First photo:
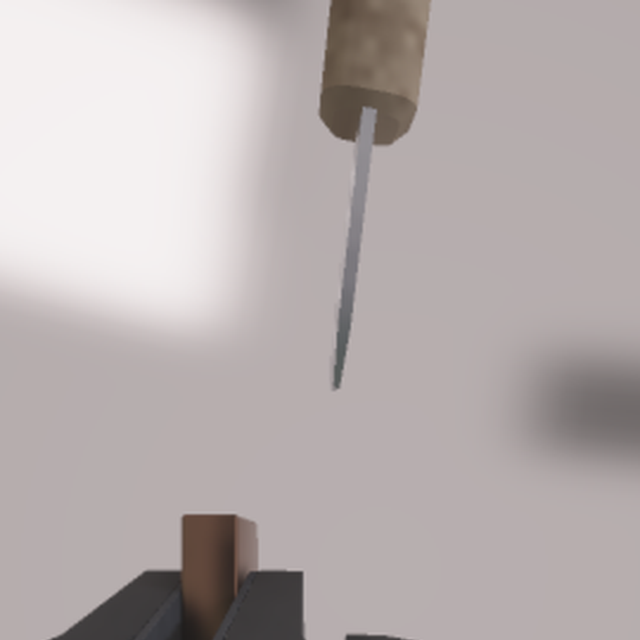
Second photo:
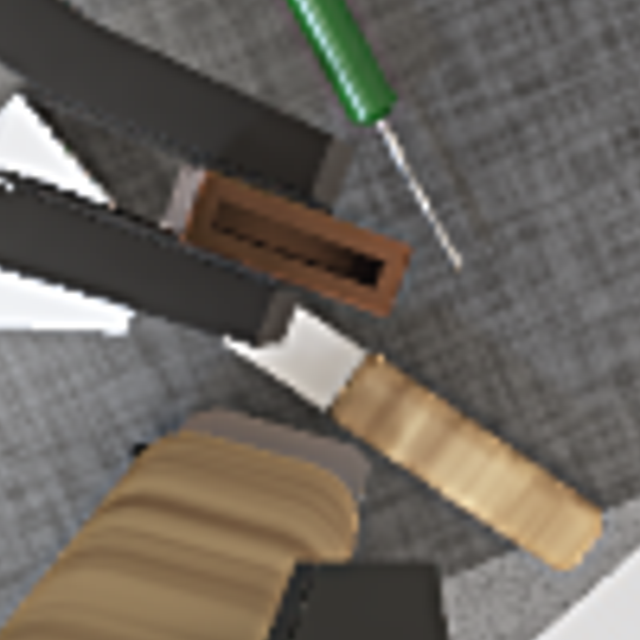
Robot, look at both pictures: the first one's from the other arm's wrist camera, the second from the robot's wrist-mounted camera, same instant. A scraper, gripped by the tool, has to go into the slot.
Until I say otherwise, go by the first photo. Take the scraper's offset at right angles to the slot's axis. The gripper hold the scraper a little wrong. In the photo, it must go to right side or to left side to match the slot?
Left side

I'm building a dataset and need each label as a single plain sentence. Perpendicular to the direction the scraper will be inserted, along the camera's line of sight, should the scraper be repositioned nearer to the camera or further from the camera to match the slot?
It should be repositioned nearer to the camera.

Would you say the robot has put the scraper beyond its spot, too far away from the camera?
Yes

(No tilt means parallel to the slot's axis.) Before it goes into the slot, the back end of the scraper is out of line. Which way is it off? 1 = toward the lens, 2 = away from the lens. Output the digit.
1

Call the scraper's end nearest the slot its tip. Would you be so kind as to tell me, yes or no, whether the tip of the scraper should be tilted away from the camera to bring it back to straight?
No

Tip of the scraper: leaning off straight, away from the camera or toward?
Away

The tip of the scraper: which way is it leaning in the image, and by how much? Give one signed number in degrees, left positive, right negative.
6°

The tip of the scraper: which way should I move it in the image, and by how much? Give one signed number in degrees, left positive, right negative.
-6°

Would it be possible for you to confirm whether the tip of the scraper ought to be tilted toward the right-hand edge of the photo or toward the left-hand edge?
It ought to be tilted toward the right-hand edge.
